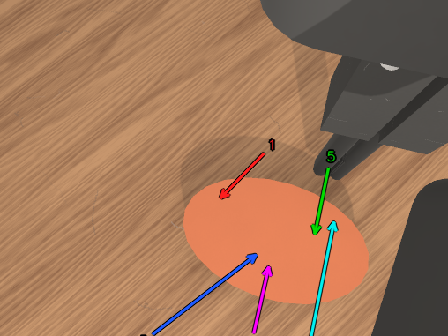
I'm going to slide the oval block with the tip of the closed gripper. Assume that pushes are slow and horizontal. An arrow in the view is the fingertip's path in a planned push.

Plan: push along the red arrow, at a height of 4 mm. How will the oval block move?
It slides, and turns counterclockwise by about 20° (seen from above).
